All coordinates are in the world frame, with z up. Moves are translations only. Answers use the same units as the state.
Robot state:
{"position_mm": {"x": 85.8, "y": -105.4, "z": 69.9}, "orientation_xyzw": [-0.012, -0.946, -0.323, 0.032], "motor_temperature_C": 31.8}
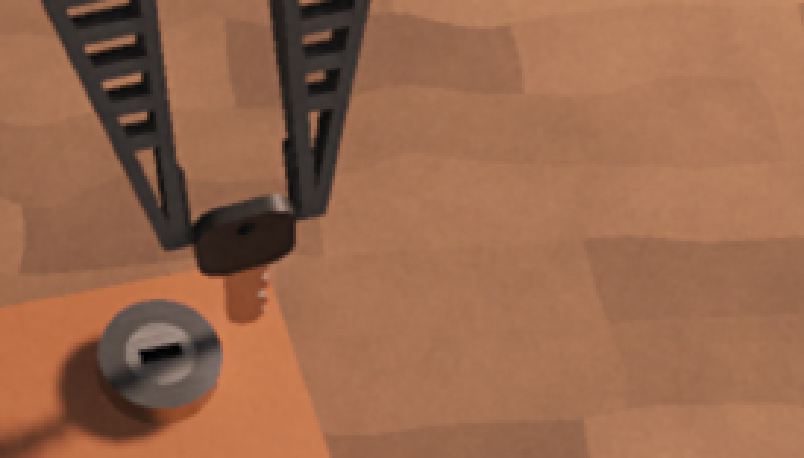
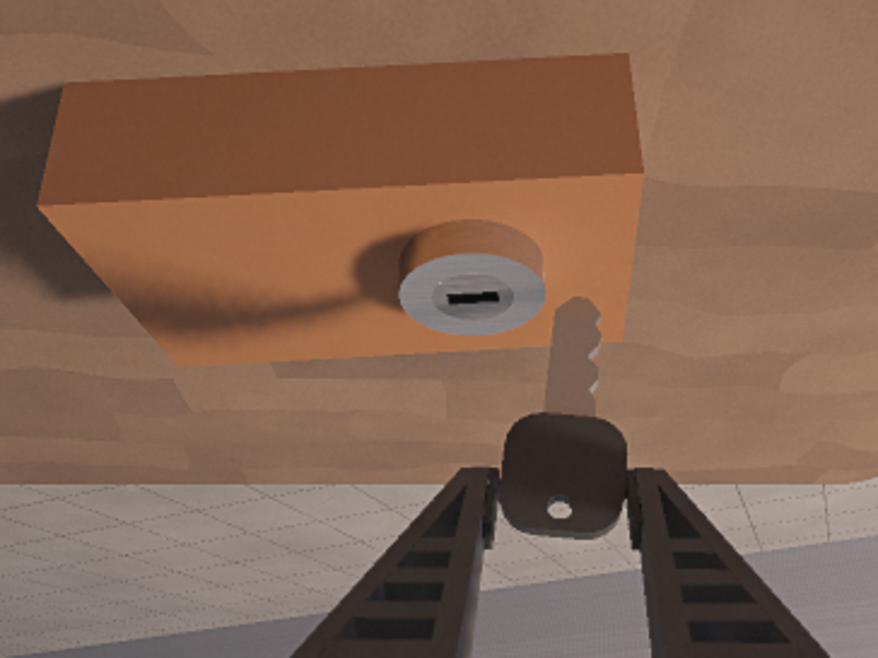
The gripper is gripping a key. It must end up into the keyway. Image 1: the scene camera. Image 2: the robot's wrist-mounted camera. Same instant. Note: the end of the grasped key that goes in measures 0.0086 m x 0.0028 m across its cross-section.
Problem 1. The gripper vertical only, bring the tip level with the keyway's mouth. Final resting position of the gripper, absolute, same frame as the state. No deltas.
{"x": 85.8, "y": -105.4, "z": 66.4}
